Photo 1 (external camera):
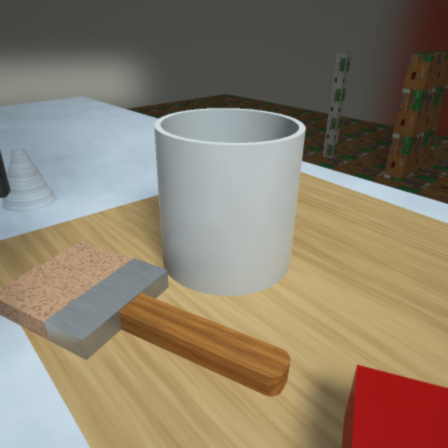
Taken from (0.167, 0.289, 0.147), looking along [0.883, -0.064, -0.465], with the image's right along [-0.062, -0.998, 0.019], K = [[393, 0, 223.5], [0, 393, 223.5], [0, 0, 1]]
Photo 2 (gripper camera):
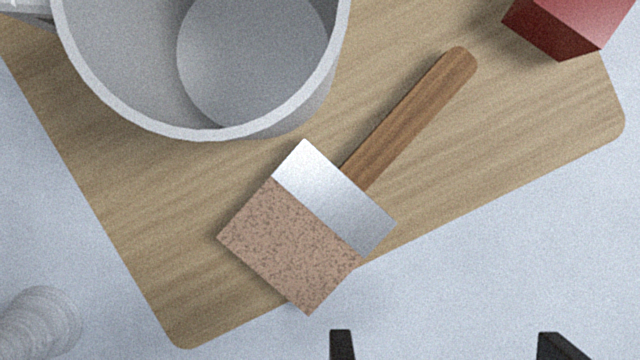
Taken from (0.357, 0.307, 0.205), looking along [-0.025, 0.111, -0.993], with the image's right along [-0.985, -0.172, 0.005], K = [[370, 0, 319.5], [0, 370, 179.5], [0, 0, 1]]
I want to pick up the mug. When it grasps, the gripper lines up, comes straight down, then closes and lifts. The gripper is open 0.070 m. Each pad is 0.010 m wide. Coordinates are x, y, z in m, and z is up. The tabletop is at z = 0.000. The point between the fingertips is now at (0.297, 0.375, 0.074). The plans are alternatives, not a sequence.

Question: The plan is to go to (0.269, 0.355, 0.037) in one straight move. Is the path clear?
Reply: Yes.

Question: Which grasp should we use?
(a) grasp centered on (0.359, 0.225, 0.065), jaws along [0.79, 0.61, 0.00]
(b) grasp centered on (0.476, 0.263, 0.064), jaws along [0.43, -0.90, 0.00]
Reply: (a)

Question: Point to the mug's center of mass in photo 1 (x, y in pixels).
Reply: (226, 202)

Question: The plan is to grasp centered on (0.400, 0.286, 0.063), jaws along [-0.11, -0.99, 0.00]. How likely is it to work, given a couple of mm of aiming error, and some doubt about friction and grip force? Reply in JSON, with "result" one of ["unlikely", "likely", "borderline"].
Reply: {"result": "likely"}

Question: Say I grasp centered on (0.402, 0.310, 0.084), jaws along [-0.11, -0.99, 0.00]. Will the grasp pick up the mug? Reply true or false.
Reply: true

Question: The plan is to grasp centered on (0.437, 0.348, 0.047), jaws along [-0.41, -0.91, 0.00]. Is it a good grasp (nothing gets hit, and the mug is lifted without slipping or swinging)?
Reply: No

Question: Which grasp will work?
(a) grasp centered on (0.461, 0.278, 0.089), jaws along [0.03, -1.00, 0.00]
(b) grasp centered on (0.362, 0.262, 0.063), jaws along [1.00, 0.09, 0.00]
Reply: (b)

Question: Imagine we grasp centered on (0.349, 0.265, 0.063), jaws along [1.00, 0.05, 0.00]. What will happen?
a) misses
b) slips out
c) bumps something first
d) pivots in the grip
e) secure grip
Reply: e
